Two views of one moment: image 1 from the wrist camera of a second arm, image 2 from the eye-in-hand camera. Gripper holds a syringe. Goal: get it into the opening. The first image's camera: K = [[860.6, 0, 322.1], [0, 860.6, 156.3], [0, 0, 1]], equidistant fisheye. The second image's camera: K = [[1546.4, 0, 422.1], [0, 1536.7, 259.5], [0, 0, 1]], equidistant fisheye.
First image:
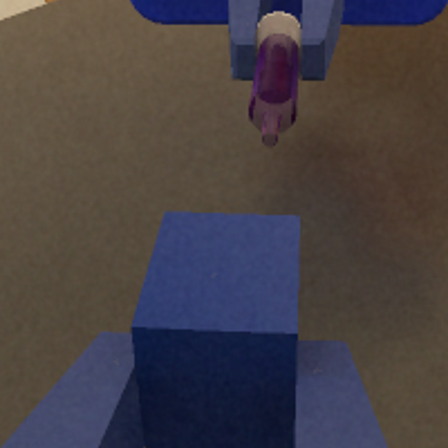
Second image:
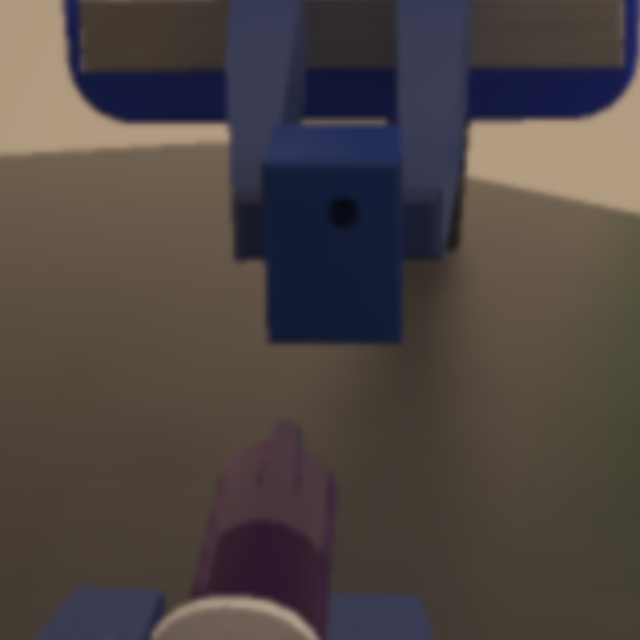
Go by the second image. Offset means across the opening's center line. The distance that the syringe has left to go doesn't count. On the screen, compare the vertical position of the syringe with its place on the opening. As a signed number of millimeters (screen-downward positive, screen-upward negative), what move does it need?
-9.9 mm
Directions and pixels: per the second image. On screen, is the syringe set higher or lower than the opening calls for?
lower
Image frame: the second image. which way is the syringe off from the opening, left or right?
left
